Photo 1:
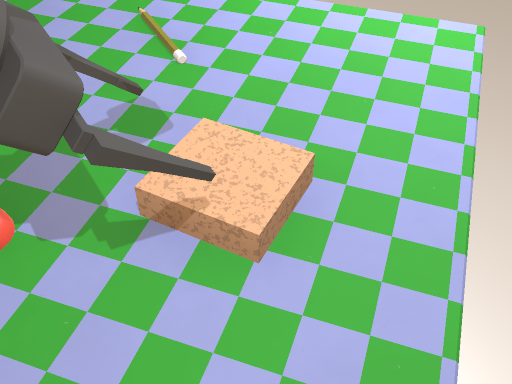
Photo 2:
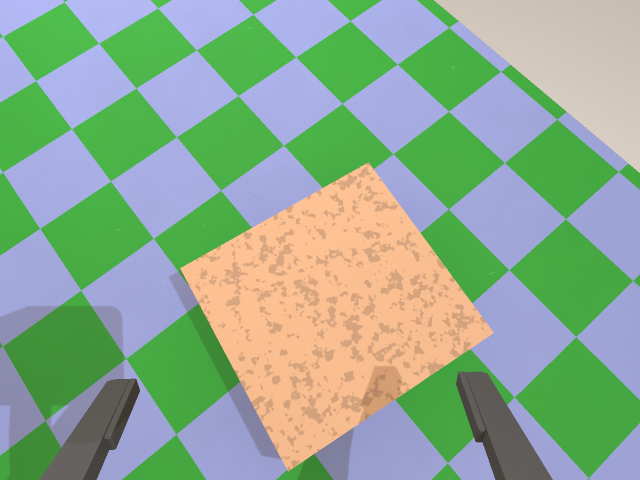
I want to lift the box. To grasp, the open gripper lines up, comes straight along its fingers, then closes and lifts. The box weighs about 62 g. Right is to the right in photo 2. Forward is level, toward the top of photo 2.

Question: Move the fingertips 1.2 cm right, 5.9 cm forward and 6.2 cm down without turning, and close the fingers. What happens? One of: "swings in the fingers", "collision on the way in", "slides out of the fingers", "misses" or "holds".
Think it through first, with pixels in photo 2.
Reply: Open fingertips: [231, 257] and [434, 252]
Their height above the table: 0.8 cm
Way in: a finger hits the box at [217, 307].
Answer: collision on the way in

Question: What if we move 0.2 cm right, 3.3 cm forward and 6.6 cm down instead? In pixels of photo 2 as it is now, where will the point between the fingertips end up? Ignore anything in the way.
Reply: [310, 312]

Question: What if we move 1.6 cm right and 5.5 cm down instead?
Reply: [343, 385]
